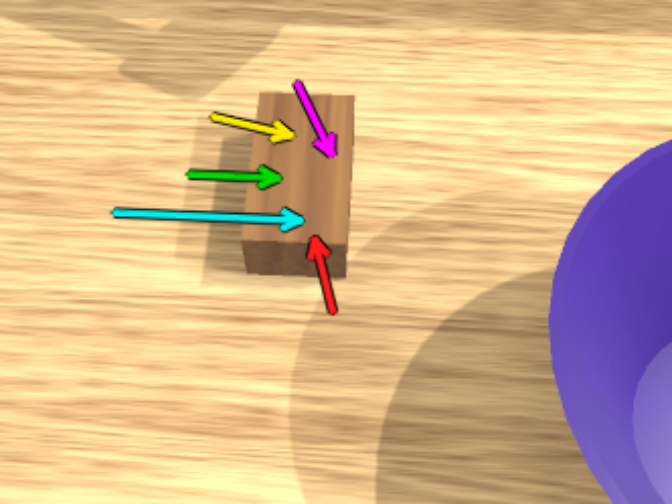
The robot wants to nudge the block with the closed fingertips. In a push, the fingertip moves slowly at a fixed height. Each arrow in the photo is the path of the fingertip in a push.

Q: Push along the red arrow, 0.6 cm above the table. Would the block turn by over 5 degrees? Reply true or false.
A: false

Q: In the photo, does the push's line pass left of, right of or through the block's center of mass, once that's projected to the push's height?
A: Through it

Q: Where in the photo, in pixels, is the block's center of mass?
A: (301, 183)

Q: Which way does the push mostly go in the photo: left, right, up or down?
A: up

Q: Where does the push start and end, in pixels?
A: From (332, 311) to (314, 239)
